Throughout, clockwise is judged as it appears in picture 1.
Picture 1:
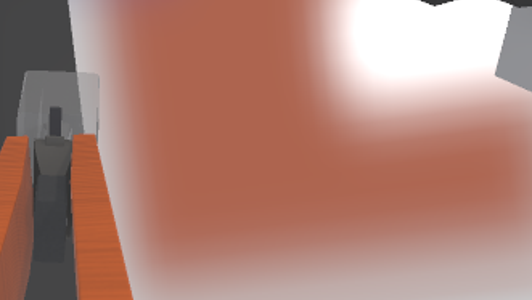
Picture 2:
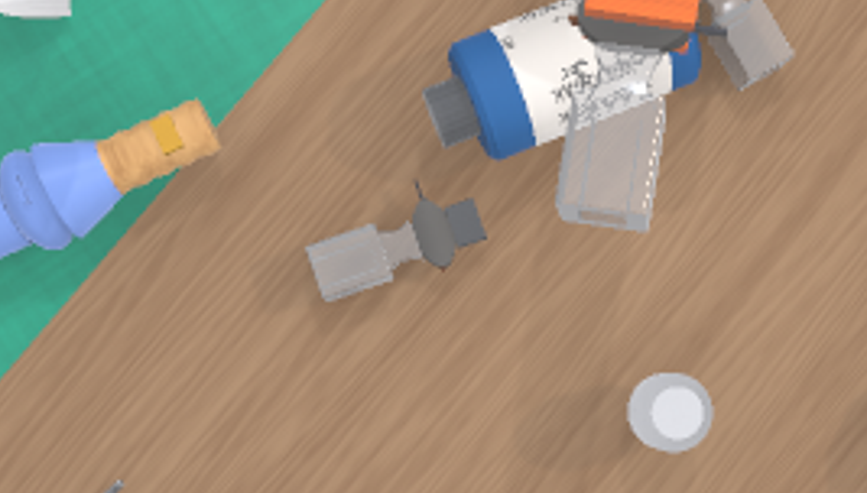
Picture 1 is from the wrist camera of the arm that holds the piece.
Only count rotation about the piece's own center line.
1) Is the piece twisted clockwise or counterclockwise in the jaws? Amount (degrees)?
Clockwise, 5°
